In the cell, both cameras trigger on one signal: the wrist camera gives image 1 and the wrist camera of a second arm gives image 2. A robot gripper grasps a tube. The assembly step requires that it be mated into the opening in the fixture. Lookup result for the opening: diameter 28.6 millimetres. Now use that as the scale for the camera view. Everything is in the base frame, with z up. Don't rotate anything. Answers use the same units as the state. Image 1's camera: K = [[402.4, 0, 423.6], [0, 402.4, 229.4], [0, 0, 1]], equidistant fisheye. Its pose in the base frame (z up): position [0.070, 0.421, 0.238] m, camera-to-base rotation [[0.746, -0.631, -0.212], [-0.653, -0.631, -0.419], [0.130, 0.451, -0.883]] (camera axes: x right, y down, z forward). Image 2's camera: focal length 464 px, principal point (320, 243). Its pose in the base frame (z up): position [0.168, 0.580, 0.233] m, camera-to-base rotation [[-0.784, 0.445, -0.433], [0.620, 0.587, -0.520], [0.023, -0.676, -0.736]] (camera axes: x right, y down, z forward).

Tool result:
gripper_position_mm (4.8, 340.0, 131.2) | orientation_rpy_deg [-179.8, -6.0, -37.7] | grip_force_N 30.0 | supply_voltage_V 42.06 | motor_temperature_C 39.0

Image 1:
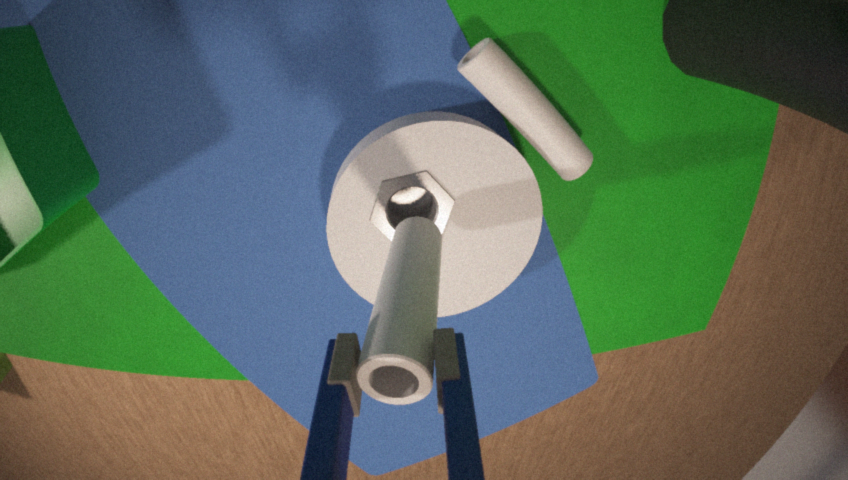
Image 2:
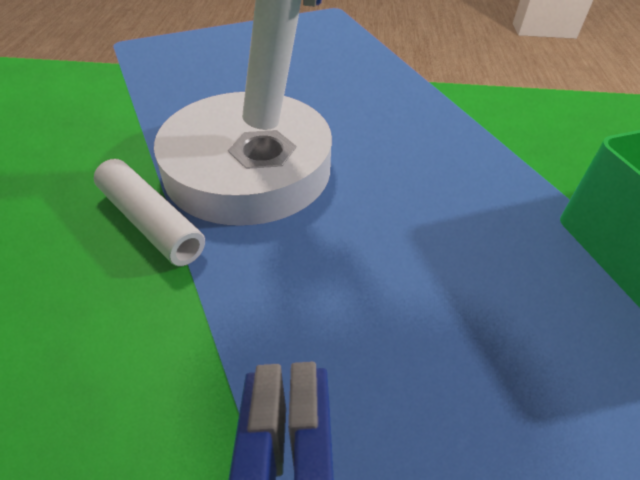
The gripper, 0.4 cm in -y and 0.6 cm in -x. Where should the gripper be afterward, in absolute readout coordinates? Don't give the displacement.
(-1.2, 336.0, 131.2)
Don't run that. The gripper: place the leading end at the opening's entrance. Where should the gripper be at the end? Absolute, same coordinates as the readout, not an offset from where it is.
(9.1, 346.1, 111.7)
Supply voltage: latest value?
42.06 V
